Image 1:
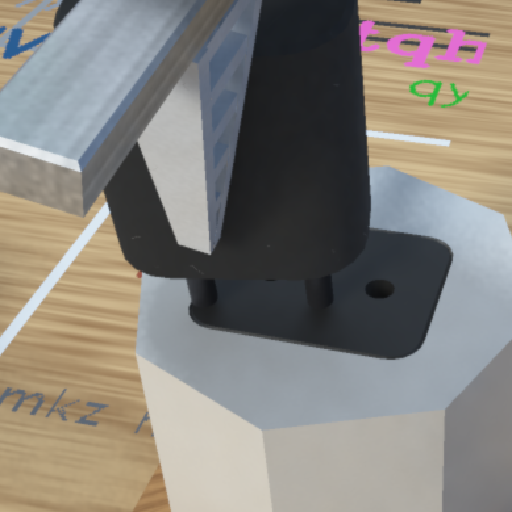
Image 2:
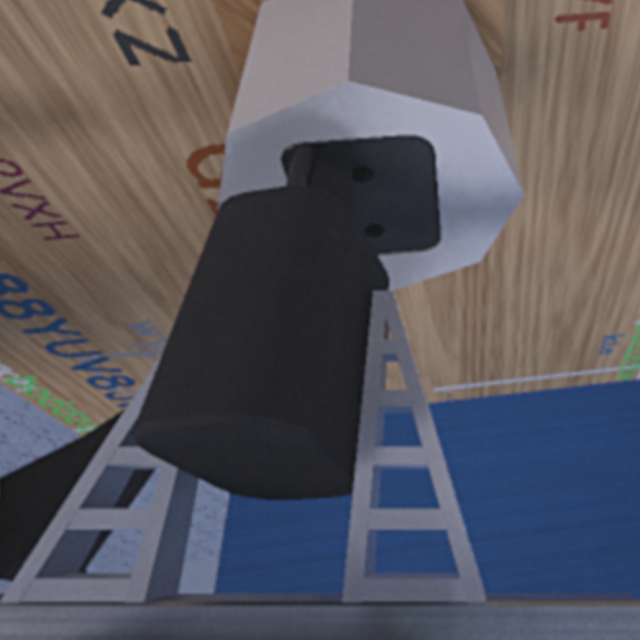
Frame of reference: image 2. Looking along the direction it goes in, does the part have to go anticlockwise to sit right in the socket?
No

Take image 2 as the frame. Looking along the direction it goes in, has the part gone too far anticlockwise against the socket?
Yes

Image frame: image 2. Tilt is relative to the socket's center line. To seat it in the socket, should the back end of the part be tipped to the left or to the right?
right

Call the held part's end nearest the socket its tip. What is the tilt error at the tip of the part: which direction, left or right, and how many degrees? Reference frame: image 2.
Right, 6°

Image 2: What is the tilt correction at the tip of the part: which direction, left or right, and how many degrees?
Left, 6°

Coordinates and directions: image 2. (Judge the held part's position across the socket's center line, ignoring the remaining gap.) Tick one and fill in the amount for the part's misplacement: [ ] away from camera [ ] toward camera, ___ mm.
Toward camera, 6.4 mm

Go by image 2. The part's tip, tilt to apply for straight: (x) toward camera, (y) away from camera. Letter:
y

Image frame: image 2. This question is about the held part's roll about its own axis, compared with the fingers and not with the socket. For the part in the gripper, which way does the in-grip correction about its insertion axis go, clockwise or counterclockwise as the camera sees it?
clockwise

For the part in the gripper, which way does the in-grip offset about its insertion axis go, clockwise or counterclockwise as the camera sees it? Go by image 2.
counterclockwise

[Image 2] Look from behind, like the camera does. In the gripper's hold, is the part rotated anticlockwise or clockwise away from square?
It's rotated anticlockwise by 12 degrees.

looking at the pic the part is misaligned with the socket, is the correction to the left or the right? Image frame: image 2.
to the right

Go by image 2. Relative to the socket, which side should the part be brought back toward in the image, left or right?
Right
